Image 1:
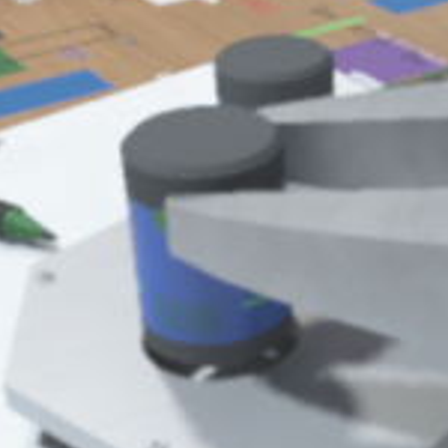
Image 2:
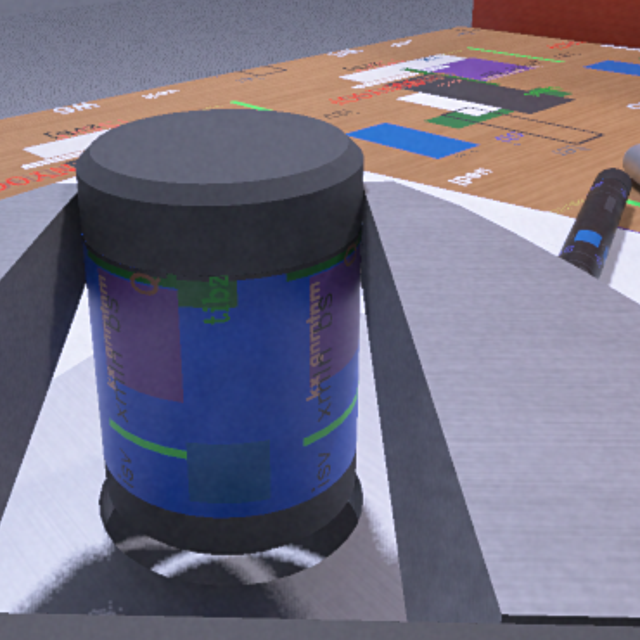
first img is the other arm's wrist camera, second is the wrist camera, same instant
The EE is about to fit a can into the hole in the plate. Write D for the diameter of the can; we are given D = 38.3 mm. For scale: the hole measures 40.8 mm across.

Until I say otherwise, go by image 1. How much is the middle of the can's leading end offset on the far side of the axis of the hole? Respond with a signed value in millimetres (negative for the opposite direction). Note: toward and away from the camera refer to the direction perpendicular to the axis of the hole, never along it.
0.2
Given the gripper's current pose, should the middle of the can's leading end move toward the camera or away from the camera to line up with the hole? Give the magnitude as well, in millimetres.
toward, 0.2 mm
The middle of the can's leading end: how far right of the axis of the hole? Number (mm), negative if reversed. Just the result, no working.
-0.6
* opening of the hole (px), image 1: (221, 334)
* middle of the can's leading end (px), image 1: (218, 328)
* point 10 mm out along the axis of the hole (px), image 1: (218, 301)
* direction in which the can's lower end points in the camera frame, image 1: [0.01, 0.85, 0.52]
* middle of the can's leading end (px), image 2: (231, 478)
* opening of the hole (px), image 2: (230, 490)
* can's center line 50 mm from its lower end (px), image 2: (220, 172)
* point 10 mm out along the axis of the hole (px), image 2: (229, 436)
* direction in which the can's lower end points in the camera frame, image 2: [0.03, 0.92, 0.38]
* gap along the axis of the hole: 1.8 mm
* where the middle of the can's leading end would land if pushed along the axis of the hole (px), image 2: (231, 488)
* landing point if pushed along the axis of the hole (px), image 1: (218, 334)
